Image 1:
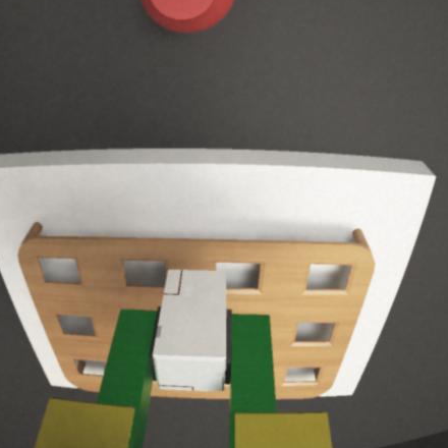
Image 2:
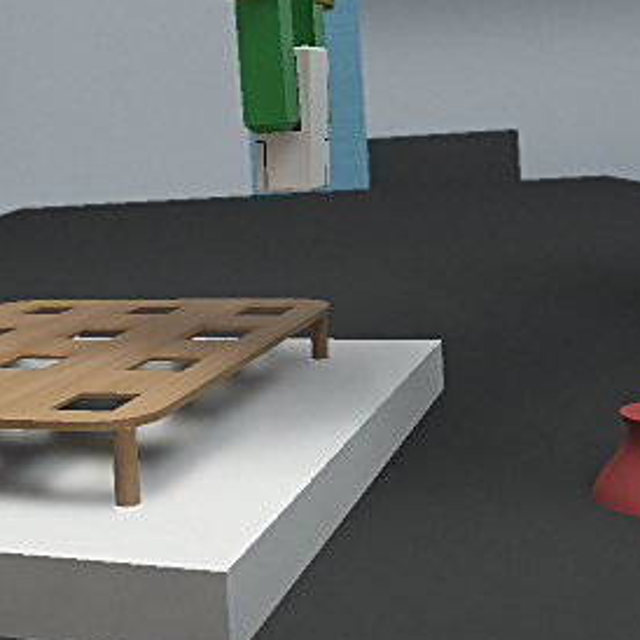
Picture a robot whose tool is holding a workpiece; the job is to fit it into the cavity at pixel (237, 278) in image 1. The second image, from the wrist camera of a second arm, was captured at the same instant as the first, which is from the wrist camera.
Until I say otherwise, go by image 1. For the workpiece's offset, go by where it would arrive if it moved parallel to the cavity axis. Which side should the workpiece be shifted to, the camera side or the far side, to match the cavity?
The far side, 31 mm.
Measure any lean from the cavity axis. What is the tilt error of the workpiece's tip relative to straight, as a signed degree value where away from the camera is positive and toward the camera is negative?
+3°
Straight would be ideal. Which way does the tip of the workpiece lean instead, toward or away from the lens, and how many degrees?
Away from the lens, 3°
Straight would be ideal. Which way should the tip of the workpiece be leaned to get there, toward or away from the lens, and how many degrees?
Toward the lens, 3°
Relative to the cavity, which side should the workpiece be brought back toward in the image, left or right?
Right
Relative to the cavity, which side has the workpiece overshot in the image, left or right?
Left
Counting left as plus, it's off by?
14 mm
